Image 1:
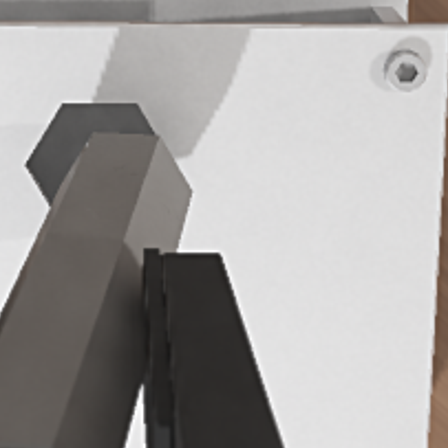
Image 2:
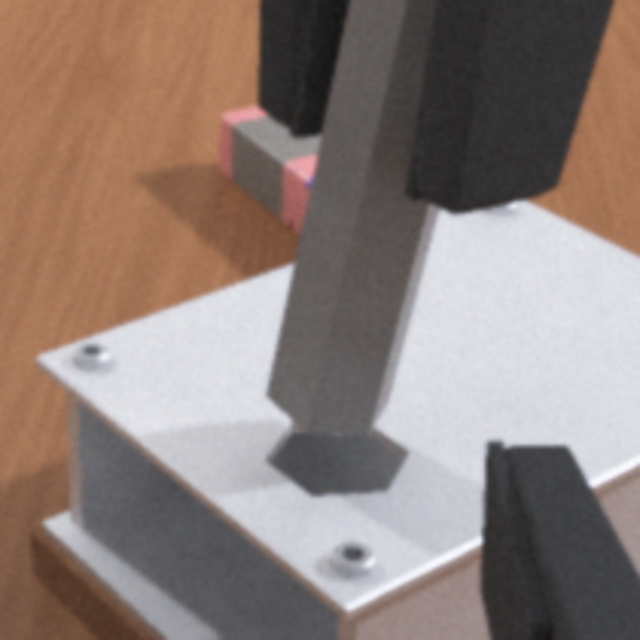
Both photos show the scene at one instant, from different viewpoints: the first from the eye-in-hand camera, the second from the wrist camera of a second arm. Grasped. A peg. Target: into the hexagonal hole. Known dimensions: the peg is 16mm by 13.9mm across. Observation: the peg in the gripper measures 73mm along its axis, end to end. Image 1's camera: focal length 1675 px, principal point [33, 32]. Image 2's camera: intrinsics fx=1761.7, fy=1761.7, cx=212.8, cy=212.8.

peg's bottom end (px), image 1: [127, 186]
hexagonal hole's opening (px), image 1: [99, 165]
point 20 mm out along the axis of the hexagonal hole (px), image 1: [100, 218]
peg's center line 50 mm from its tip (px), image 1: [54, 382]
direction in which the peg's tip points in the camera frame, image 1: [0.19, -0.28, 0.94]
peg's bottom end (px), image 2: [327, 401]
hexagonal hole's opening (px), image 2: [337, 456]
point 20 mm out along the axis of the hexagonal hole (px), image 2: [344, 318]
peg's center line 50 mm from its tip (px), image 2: [411, 48]
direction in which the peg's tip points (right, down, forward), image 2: [-0.15, 0.84, 0.53]
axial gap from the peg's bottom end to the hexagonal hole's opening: 6.2 mm
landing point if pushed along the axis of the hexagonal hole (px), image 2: [325, 442]
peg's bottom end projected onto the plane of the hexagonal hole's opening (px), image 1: [125, 171]
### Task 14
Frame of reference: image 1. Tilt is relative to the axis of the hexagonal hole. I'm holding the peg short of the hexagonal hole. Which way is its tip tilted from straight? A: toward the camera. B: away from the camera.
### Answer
A
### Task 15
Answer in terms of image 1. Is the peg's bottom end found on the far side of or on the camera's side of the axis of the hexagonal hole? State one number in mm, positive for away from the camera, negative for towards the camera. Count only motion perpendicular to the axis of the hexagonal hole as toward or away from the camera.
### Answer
+0.9
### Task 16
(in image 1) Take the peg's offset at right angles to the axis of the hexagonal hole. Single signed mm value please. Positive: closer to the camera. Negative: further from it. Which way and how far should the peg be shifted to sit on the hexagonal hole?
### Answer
0.9
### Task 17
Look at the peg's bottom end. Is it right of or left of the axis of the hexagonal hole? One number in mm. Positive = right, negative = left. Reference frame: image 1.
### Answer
+3.3
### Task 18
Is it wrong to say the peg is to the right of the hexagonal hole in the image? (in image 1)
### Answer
No
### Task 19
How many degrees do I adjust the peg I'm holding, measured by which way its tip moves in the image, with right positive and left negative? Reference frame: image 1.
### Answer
-9°
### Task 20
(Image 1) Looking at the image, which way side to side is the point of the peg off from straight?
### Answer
Right
